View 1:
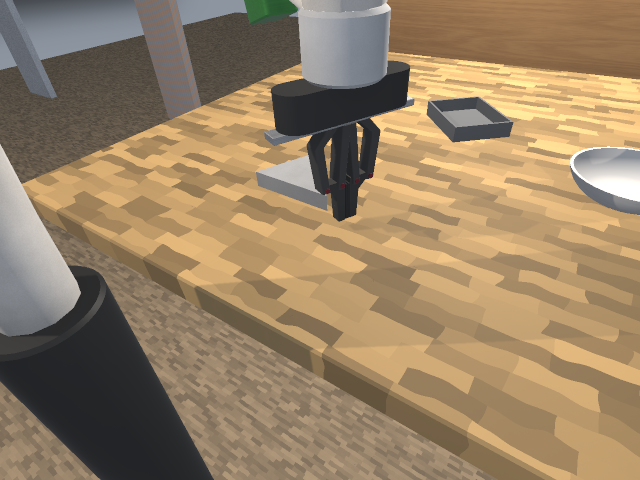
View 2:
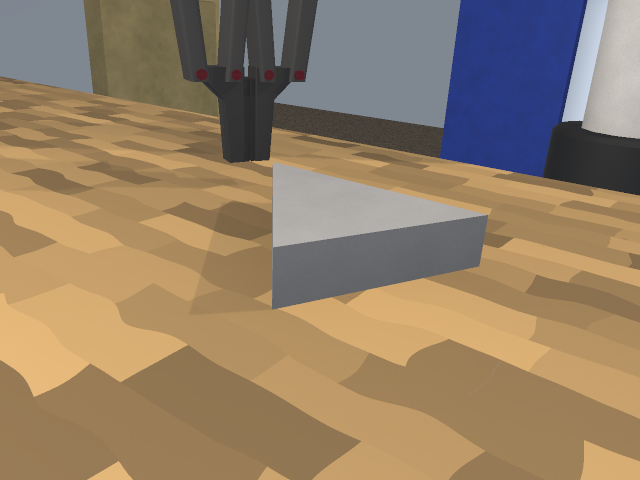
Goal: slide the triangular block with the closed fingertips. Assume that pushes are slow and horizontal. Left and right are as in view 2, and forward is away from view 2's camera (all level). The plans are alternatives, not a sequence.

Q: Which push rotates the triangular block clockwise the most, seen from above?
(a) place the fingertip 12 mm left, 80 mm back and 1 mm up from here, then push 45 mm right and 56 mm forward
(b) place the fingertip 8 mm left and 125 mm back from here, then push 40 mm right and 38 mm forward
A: (a)

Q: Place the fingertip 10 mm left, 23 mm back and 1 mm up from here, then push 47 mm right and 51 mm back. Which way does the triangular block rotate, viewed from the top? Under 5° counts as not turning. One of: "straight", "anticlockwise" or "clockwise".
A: clockwise

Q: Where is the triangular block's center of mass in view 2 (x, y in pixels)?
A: (340, 226)
